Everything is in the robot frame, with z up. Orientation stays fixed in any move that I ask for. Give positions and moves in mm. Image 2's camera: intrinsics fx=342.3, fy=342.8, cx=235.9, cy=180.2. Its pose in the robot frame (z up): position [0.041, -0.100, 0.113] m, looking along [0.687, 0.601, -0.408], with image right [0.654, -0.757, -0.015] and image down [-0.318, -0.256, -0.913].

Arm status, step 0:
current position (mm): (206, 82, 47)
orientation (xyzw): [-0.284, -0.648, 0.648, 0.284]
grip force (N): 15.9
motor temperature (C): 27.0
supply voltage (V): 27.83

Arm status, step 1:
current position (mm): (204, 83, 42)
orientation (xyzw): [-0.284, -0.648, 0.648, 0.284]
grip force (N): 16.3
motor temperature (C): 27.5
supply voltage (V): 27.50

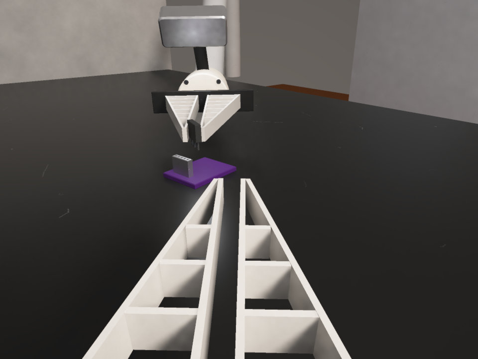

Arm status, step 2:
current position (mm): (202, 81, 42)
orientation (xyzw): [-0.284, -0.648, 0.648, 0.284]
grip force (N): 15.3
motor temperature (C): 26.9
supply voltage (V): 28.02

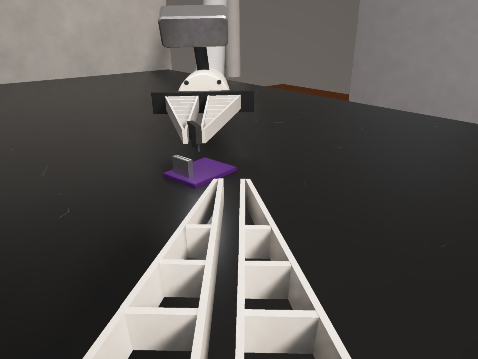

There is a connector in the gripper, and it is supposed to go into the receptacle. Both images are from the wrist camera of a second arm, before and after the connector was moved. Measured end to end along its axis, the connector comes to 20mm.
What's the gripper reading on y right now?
81 mm
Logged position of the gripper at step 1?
(204, 83, 42)
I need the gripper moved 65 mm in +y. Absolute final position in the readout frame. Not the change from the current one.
(202, 146, 42)
